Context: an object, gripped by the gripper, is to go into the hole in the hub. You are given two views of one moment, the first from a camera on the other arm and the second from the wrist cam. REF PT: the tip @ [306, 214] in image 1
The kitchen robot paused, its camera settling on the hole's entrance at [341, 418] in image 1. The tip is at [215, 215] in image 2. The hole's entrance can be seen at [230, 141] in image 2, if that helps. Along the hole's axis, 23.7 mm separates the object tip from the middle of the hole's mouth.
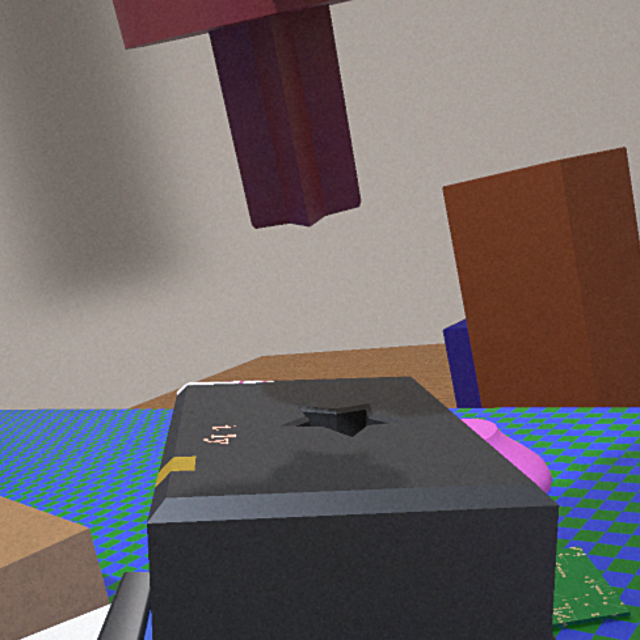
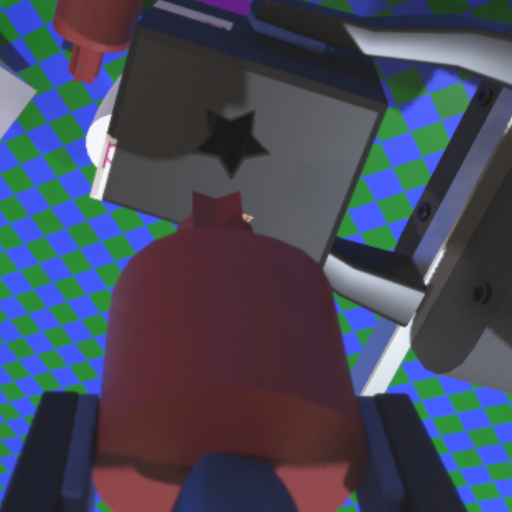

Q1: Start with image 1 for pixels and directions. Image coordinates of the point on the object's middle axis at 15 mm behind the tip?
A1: [278, 74]
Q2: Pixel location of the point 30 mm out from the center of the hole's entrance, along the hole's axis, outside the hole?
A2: [341, 156]
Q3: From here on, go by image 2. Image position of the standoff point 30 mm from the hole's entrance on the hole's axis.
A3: [214, 208]
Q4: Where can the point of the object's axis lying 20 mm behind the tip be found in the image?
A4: [220, 307]
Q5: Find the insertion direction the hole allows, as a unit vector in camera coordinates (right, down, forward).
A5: [0.11, -0.35, 0.93]
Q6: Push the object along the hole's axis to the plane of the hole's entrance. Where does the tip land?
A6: [227, 161]
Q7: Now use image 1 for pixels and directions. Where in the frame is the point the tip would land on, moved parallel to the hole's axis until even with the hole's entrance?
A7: [307, 420]
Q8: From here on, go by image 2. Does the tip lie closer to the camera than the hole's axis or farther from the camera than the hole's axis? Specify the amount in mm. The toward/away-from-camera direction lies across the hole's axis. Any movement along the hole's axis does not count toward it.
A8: 4.0 mm farther
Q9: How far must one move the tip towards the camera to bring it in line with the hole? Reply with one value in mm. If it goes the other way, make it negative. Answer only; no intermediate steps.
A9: 4.0
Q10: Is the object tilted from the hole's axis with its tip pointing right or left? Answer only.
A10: Left
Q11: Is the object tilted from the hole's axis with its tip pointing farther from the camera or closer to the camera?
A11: Closer
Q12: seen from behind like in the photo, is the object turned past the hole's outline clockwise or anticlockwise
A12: clockwise
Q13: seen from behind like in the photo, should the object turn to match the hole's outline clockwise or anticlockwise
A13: anticlockwise
